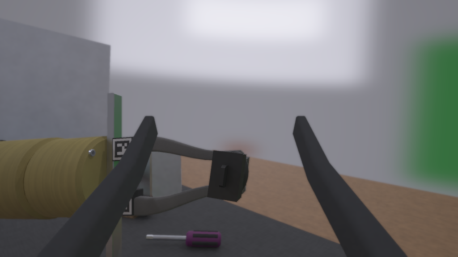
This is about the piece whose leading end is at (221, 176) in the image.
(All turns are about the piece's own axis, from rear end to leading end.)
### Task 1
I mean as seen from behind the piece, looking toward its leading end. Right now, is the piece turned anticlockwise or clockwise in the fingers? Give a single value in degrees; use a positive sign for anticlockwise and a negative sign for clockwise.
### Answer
+10

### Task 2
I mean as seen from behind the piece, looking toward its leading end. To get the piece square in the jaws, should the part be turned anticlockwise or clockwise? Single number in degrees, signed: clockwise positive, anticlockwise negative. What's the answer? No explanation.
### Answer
+10

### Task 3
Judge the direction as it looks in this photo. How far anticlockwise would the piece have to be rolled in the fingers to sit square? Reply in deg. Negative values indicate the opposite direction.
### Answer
+10
